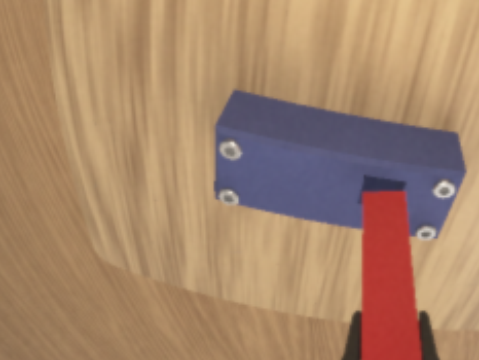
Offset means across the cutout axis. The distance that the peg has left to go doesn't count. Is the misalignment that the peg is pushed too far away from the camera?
No
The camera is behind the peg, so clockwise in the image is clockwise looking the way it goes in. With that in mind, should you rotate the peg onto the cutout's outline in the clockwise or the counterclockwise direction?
Rotate it in the clockwise direction.
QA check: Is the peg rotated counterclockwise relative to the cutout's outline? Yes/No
Yes
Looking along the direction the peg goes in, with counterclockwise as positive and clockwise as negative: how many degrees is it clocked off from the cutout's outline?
12.8°
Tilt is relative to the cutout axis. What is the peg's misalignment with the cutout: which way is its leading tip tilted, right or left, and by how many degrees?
Left, 1.6 degrees
